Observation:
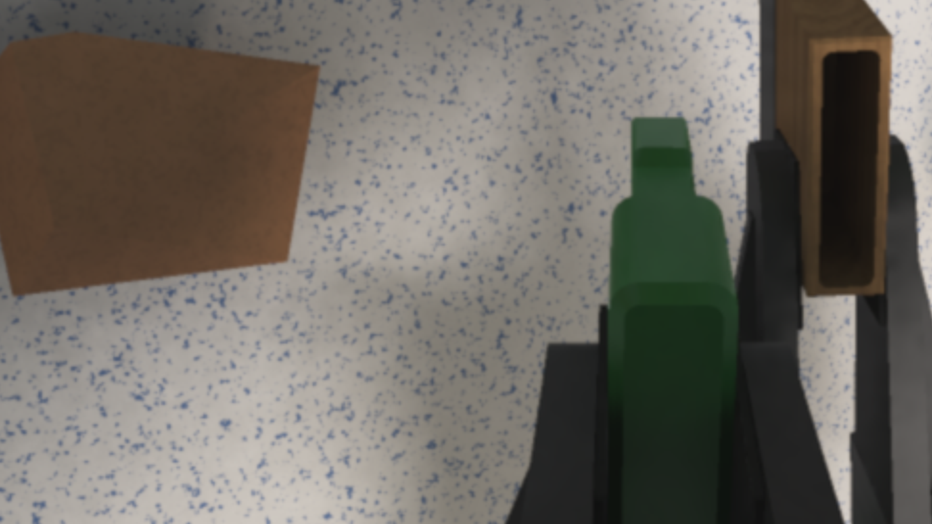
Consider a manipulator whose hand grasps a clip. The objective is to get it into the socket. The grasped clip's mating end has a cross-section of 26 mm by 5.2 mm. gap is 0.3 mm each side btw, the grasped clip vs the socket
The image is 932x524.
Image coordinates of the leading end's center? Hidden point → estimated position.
[657, 230]

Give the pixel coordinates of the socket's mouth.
[848, 173]

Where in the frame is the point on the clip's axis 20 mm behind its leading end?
[663, 352]

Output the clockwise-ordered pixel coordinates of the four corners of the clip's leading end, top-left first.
[631, 116], [687, 117], [681, 336], [629, 335]

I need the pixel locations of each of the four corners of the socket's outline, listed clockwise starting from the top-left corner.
[822, 51], [881, 49], [873, 286], [818, 288]

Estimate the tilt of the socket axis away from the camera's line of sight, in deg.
29

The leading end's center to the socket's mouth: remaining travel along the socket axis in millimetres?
7 mm

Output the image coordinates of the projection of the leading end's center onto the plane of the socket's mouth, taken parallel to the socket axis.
[653, 195]

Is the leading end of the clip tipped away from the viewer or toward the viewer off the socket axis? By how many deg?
1 deg away

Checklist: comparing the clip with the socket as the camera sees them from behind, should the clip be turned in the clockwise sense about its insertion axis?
No

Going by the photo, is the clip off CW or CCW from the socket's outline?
It's off 3° CW.

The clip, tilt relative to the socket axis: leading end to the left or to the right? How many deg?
1 deg right

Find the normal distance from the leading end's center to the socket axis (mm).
20
